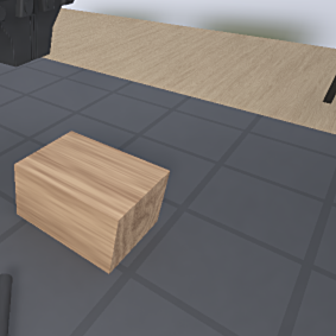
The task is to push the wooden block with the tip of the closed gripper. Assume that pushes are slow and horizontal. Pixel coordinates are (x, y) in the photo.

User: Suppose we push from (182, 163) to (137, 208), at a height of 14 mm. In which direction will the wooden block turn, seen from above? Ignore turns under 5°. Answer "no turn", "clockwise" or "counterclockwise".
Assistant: clockwise
